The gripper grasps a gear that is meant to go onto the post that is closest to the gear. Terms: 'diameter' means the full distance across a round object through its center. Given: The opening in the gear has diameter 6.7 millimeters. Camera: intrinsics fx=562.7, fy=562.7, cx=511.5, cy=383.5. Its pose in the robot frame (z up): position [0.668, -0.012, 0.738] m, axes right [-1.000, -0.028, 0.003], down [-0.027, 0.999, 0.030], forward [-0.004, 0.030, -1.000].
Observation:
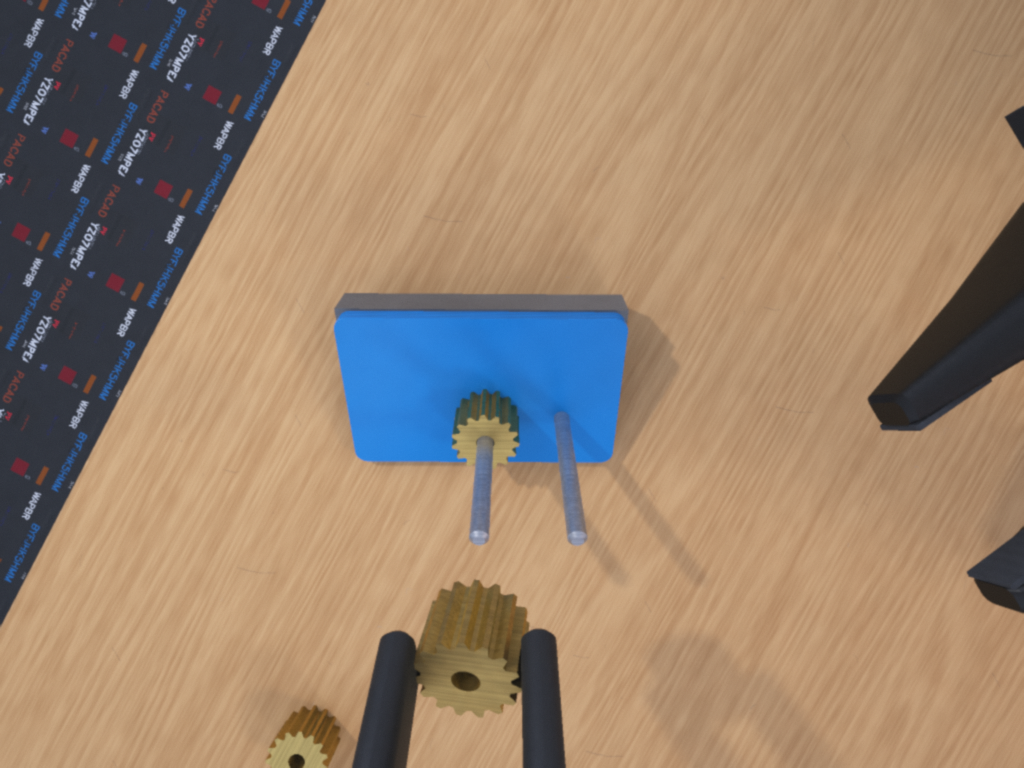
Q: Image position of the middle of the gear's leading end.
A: (480, 616)
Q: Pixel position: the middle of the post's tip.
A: (478, 540)
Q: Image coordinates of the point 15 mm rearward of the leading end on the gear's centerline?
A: (467, 671)
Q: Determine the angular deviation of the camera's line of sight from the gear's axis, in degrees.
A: 50°
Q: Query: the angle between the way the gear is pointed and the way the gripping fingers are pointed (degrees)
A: 9°
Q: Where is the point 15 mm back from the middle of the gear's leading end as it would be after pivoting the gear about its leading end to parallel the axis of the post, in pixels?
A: (476, 674)
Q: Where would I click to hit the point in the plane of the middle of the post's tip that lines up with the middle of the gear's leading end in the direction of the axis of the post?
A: (484, 533)
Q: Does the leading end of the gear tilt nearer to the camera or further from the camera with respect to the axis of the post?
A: further
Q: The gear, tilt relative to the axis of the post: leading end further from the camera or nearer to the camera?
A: further
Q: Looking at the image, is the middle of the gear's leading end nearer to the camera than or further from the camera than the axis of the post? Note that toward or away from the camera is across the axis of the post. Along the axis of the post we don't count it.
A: nearer
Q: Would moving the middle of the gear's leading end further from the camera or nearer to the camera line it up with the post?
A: further
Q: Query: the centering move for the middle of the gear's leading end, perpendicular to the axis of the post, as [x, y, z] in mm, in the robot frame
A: [1.7, 2.7, -1.5]
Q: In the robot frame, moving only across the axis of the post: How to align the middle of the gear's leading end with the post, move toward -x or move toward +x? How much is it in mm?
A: +x, 1.7 mm
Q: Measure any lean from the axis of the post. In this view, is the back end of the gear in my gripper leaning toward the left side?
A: Yes
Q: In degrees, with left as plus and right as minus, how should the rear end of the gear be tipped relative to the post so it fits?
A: -8°
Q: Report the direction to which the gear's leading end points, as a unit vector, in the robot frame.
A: [-0.12, -0.42, -0.90]
